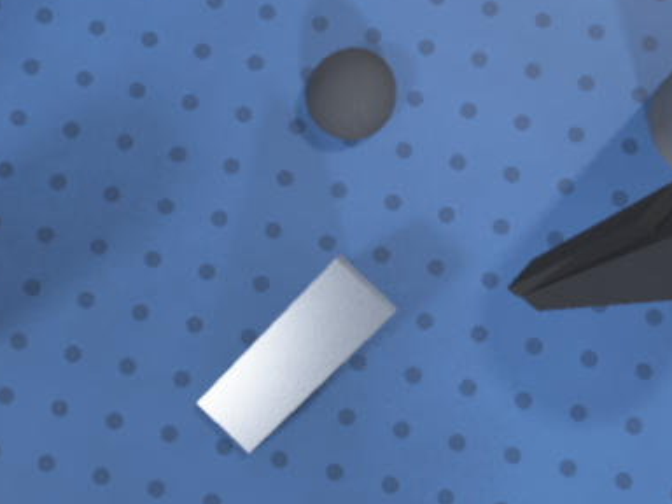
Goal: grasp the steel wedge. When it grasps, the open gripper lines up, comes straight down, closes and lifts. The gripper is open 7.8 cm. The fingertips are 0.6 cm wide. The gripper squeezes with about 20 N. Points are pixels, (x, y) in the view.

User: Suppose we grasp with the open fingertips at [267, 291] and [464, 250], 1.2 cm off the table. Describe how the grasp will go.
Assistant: A finger catches its edge, and pushes it aside.
